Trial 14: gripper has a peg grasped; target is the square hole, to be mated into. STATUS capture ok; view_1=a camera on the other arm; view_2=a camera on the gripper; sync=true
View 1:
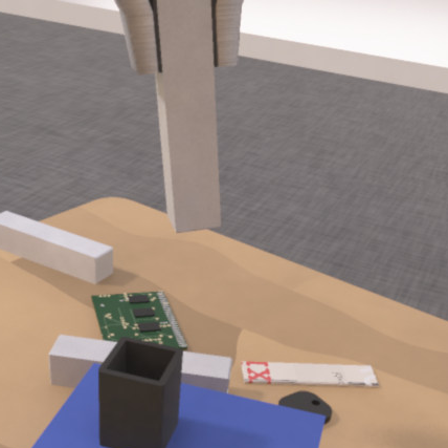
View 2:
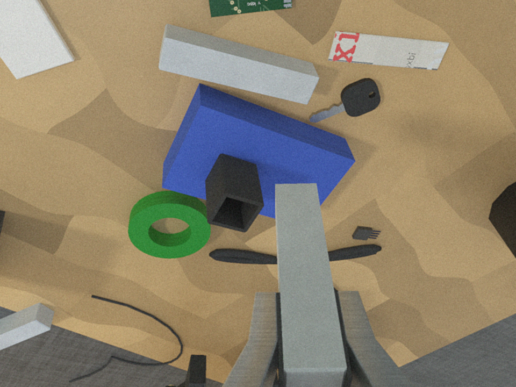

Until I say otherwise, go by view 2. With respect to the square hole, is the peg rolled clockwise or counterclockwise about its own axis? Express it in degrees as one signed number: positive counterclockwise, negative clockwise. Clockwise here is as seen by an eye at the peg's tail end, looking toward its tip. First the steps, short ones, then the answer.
Across its tip, its midline runs from (276,198) to (313,197)
Matched to the square hole, that would run from (279,191) to (310,204)
So it's rolled about 28° counterclockwise
Answer: +28
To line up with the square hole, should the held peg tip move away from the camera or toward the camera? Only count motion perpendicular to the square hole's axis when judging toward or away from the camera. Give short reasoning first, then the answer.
View 2: tip at (295,198), square hole at (235,213)
View 1: tip at (193,222), square hole at (141,360)
Let g be the gap along the axis, d the offset away from view 2's camera, and s the offset to the right in view 2
s ≈ 28.1 mm
In view 2 it looks -3.3 mm out along the axis: 0.71 g + 0.7 d - 0.06 s = -3.3
In view 1 it looks 50.1 mm out along the axis: 0.82 g - 0.55 d + 0.16 s = 50.1
Solving: g = 32.2 mm, d = -34.9 mm
Answer: away
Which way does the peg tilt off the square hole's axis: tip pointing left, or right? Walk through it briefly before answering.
Tip at (295,198)
50 mm back along its center line: (305,298)
If it were straight, that would be at (323,302)
The difference has a component of 17.6 px left
At about 3.09 px/mm, that's 17.6 / 3.09 = 5.7 mm
Its tail end leans asin(5.7 / 50) = 7° that way, so its tip points right
Answer: right
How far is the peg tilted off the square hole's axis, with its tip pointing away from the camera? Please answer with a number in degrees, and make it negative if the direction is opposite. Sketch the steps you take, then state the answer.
Tip at (295,198)
50 mm back along its center line: (305,298)
If it were straight, that would be at (323,302)
The difference has a component of 6.6 px toward the camera
At about 1.7 px/mm, that's 6.6 / 1.7 = 3.9 mm
Its tail end leans asin(3.9 / 50) = 4° that way, so its tip points away from the camera
Answer: +4
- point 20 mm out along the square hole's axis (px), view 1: (143,308)
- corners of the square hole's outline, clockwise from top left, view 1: (125,340), (176,351), (159,381), (105,368)
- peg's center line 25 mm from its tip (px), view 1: (189,153)
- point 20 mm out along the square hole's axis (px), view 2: (239,242)
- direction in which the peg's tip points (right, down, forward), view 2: [0.00, -0.63, 0.77]
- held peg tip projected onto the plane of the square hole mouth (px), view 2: (282,150)
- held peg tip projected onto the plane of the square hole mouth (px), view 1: (188,300)
